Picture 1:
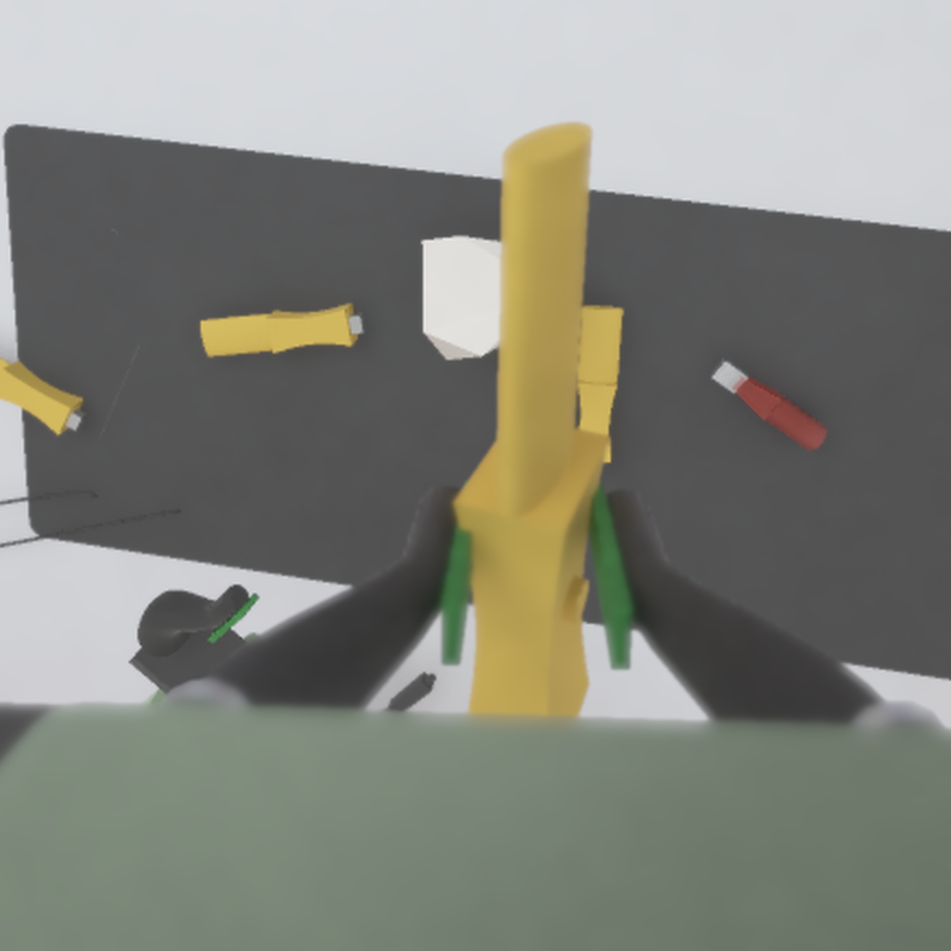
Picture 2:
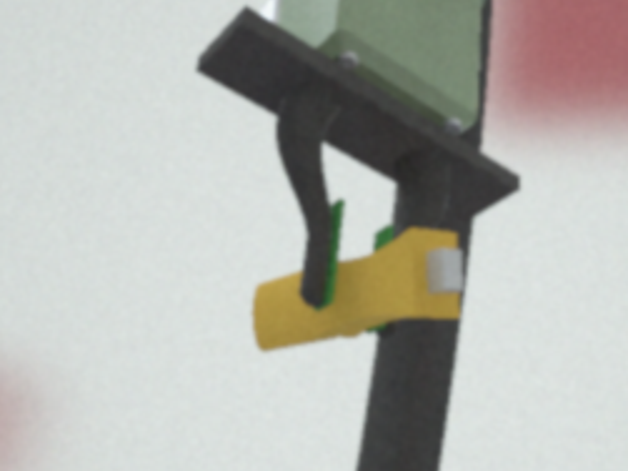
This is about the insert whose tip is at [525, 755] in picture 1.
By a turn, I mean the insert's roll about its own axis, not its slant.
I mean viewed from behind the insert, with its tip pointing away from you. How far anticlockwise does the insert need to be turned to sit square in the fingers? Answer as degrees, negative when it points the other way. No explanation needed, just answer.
19
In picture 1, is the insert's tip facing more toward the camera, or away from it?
away
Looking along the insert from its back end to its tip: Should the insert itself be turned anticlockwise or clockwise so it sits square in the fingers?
anticlockwise
